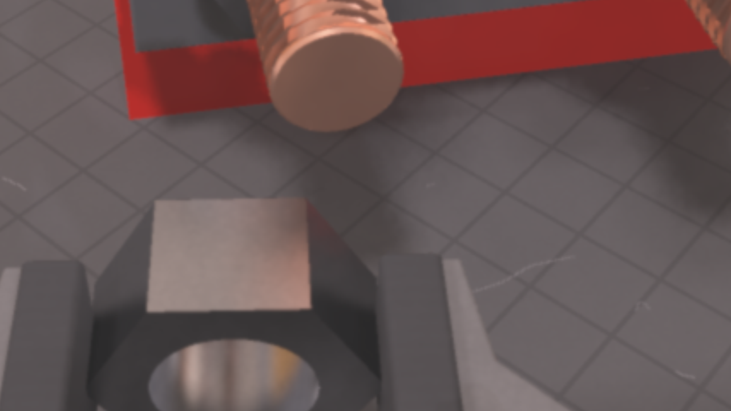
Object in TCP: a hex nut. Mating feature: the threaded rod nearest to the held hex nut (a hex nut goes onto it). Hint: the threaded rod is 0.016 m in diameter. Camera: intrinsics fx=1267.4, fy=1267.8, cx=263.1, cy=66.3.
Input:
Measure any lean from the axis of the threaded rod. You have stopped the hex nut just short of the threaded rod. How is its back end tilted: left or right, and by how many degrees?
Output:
Left, 8.7°
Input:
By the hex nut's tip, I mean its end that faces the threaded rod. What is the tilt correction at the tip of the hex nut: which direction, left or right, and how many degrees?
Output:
Left, 8.7°
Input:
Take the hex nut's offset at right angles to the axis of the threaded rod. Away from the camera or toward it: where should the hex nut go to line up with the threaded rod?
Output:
Toward it
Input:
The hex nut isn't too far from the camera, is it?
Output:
Yes, it is.
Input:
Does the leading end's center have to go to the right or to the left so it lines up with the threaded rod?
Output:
right
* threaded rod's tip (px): [337, 83]
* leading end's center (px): [235, 277]
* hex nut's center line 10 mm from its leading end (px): [234, 358]
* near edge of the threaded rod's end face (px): [328, 34]
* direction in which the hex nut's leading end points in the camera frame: [-0.01, -0.68, 0.74]
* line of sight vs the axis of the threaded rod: 42.3 deg
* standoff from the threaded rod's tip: 18 mm
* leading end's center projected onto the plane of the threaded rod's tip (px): [214, 159]
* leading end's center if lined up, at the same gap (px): [372, 197]
